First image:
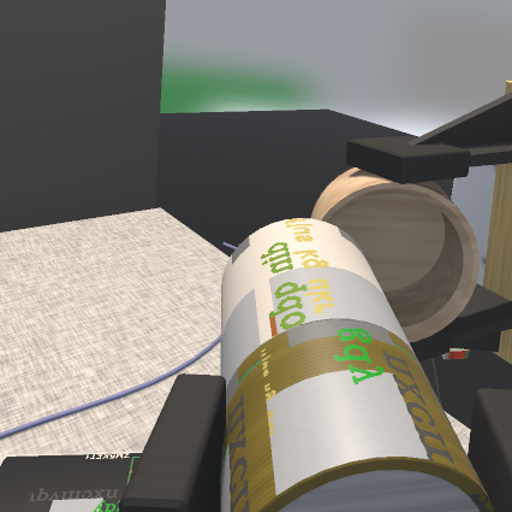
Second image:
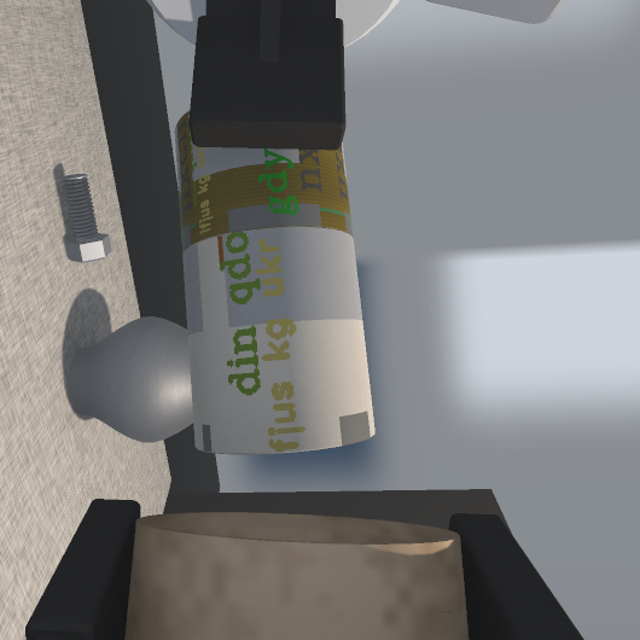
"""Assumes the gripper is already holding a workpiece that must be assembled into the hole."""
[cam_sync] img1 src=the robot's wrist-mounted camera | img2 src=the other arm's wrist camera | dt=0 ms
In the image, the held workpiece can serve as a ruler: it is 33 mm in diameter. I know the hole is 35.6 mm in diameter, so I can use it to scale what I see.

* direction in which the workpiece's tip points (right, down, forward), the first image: [-0.16, -0.32, 0.93]

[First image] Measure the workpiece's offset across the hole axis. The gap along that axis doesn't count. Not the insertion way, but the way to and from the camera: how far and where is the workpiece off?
2.9 mm too close to the camera

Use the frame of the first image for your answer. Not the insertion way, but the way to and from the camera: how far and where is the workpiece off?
2.9 mm too close to the camera
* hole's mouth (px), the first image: (392, 266)

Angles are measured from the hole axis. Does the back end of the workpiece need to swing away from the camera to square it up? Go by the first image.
No
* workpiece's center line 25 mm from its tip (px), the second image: (272, 305)
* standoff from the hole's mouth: 12.5 mm
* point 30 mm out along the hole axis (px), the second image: (295, 313)
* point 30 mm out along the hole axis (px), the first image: (412, 329)
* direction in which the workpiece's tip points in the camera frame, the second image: [0.08, 0.99, -0.14]
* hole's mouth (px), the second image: (293, 524)
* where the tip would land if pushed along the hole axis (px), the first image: (298, 263)
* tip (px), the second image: (284, 439)

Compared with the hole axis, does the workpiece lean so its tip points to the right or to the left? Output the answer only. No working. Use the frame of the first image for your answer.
left
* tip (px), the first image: (296, 285)
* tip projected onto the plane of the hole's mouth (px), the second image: (283, 512)

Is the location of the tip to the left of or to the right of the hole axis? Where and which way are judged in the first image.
left
